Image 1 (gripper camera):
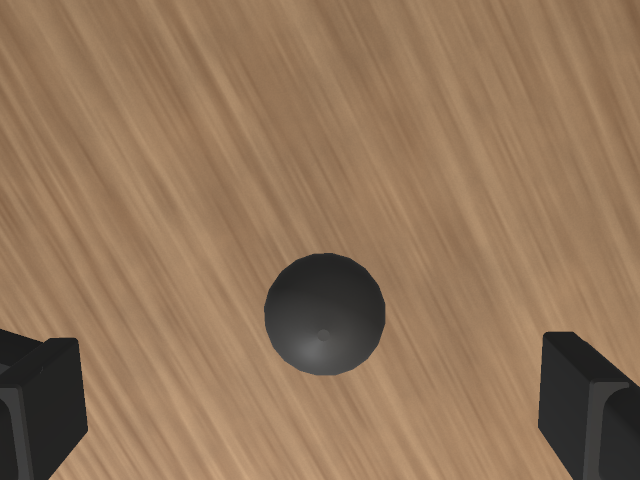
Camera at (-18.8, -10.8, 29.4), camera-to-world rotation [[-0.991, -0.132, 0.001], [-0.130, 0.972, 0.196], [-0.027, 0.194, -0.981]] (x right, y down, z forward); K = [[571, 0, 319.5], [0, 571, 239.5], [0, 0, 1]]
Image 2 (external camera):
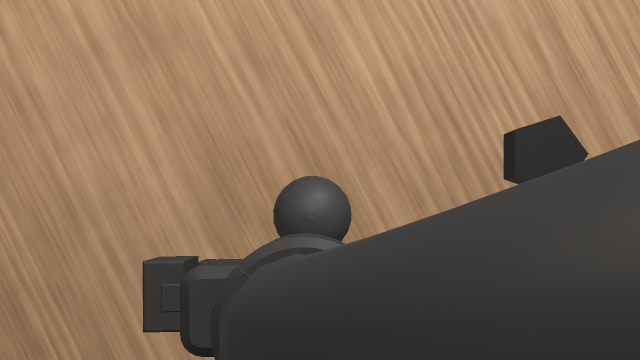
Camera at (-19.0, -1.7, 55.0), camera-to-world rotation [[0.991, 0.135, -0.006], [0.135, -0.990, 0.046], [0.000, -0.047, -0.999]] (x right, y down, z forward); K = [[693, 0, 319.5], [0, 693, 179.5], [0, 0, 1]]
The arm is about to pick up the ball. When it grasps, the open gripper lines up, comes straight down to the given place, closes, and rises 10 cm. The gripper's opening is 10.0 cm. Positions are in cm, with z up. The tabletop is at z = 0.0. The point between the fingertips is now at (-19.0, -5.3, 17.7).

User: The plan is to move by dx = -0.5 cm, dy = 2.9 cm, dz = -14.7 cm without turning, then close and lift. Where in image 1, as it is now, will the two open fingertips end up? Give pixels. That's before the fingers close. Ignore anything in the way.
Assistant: (222, 308) and (430, 305)

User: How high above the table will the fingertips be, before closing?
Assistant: 2.9 cm

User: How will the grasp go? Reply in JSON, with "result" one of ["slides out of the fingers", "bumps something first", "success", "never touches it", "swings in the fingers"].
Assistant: {"result": "success"}
